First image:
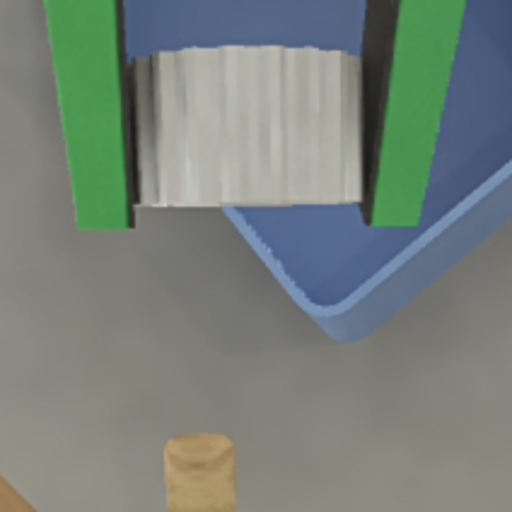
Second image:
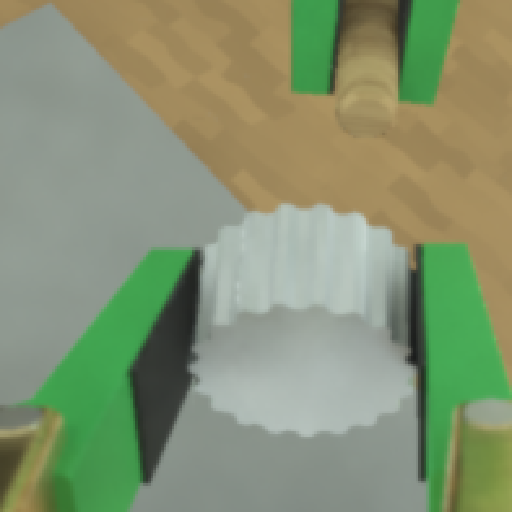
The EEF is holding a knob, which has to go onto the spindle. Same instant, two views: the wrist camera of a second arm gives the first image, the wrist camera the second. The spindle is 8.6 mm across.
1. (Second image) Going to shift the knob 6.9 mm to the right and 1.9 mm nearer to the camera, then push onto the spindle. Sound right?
Yes. It's already straight, so go ahead.
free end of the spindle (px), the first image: (198, 438)
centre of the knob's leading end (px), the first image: (248, 203)
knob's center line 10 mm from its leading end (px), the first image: (246, 110)
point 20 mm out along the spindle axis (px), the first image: (191, 269)
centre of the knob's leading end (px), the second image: (308, 278)
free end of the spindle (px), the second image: (366, 119)
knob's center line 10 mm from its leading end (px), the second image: (304, 342)
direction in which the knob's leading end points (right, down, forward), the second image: [0.01, -0.81, 0.59]
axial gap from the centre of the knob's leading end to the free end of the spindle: 27.2 mm
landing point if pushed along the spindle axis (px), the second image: (316, 127)
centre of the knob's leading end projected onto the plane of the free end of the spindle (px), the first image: (254, 434)
